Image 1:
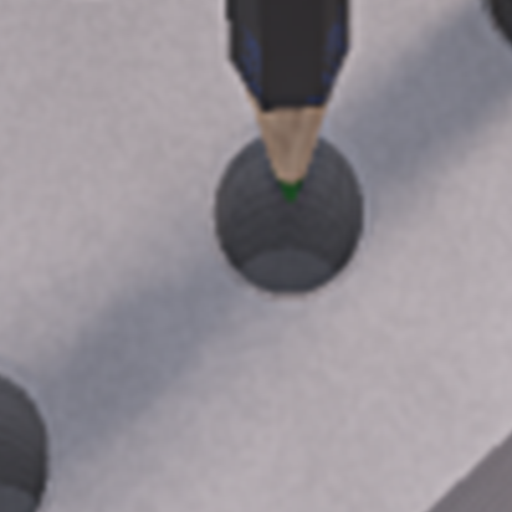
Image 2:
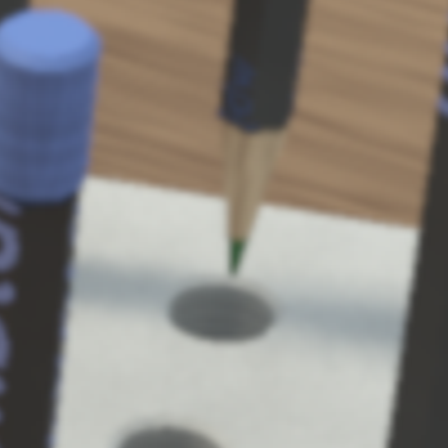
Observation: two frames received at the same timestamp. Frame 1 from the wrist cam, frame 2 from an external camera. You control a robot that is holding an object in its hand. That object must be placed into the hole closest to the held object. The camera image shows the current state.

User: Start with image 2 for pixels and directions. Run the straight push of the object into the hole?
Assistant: Yes. It's lined up and straight, so guide it straight in.
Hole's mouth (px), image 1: (289, 204)
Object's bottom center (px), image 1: (290, 196)
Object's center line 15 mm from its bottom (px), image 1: (289, 99)
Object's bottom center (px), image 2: (233, 273)
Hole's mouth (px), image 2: (221, 307)
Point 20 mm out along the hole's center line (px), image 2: (240, 159)
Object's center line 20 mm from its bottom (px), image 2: (254, 124)
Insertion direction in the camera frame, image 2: [0.02, 0.74, 0.67]
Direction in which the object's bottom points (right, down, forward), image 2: [0.01, 0.73, 0.68]
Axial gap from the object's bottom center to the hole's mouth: 0.004 m
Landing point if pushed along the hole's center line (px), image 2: (229, 303)
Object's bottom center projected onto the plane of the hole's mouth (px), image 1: (290, 222)
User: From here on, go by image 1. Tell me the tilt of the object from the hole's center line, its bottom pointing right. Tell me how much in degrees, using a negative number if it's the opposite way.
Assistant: 1
